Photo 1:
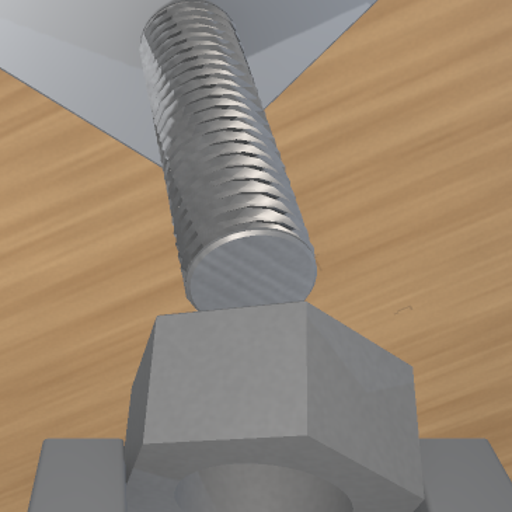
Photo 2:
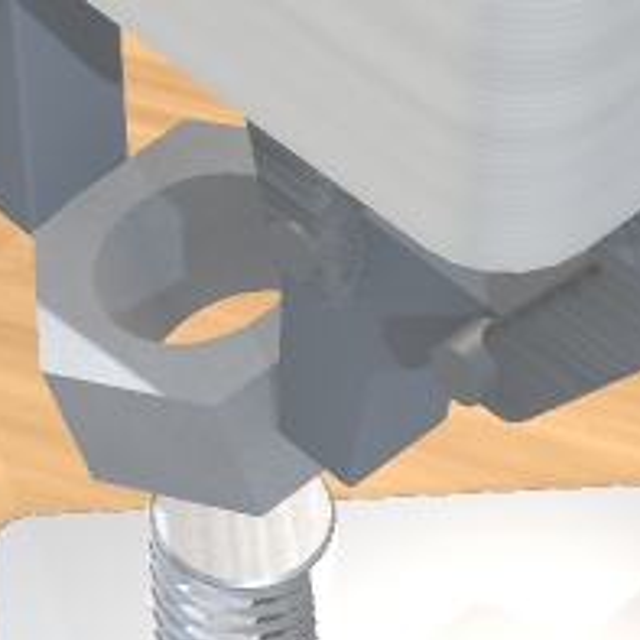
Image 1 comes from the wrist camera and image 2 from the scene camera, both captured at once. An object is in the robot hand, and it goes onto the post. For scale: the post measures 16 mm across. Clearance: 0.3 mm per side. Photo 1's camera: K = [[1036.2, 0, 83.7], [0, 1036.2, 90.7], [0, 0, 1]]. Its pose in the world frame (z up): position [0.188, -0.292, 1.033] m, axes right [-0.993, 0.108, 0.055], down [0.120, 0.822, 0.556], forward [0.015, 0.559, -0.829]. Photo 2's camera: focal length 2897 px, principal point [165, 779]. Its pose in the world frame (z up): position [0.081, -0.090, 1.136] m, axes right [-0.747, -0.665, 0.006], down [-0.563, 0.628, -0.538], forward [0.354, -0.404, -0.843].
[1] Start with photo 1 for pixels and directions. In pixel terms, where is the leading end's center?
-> [265, 375]
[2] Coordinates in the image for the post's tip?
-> [252, 282]
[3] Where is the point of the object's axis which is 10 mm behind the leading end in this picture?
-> [263, 467]
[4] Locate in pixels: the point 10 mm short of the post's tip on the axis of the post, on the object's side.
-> [269, 347]
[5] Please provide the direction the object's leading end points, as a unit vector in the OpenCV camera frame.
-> [0.14, -0.71, 0.69]
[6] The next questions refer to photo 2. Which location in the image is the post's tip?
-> [242, 509]
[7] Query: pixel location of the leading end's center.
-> [246, 373]
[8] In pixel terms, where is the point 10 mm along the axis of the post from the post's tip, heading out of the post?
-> [246, 432]
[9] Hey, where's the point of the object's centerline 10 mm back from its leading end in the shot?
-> [212, 288]
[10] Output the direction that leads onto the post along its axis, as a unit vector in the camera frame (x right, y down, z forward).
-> [-0.01, 0.54, 0.84]
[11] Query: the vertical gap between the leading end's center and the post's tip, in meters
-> 0.0148 m
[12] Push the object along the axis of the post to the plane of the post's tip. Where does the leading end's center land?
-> [240, 490]
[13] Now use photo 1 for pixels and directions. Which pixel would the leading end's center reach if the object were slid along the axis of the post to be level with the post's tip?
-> [239, 274]
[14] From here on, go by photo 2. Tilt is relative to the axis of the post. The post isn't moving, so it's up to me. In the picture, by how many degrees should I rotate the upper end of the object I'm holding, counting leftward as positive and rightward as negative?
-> -16.2°
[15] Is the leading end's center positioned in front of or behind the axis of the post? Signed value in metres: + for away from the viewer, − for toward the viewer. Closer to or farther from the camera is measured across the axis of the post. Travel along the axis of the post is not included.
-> 0.0020
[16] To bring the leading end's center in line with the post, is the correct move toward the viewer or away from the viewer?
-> Toward
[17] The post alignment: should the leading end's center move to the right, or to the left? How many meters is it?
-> Right, 0.0002 m
